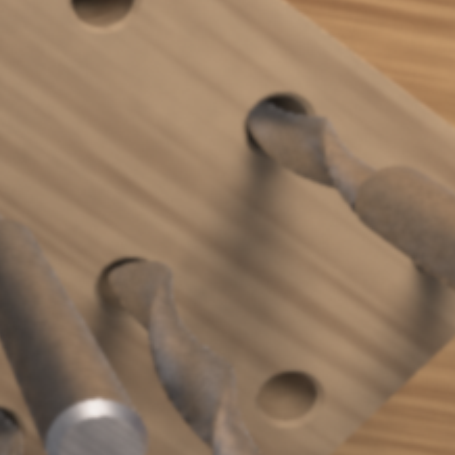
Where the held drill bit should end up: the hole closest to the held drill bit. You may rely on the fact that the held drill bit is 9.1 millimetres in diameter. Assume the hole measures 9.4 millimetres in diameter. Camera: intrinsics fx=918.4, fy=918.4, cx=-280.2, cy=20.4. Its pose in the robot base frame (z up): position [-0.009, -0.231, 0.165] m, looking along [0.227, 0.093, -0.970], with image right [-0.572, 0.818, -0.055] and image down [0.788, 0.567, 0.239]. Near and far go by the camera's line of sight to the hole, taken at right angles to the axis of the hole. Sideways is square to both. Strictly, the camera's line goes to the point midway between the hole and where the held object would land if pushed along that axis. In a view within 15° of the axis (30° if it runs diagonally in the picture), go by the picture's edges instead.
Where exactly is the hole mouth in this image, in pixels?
(128, 287)

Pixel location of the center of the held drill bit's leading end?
(138, 273)

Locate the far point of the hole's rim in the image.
(144, 308)

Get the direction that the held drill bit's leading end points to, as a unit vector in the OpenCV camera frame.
[0.12, -0.30, 0.95]

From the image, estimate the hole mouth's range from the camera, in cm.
16.7 cm

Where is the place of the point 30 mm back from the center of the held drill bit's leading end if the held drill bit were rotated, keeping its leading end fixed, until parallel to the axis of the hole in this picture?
(231, 394)

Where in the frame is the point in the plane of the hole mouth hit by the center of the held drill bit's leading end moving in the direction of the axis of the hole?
(131, 263)

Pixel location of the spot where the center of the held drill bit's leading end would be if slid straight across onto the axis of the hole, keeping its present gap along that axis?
(135, 297)

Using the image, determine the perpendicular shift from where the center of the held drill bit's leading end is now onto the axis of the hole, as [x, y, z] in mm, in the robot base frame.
[3.4, 2.4, 0.0]

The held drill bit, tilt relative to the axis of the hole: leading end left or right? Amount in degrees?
Right, 5°

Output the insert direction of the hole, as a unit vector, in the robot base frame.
[0.00, 0.00, -1.00]

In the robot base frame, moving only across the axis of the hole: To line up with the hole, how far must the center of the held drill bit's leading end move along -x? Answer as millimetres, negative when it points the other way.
-3.4

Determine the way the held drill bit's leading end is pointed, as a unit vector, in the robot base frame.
[-0.09, 0.01, -1.00]

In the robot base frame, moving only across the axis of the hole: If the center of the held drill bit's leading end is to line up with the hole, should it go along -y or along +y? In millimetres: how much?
+y, 2.4 mm

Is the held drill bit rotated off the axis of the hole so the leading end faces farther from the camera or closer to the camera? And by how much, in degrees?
Closer, 1°

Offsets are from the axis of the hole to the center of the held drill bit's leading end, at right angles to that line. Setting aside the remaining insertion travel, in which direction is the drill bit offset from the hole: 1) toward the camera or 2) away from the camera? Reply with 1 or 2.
1

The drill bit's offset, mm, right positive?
2.5 mm

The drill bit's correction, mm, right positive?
-2.5 mm
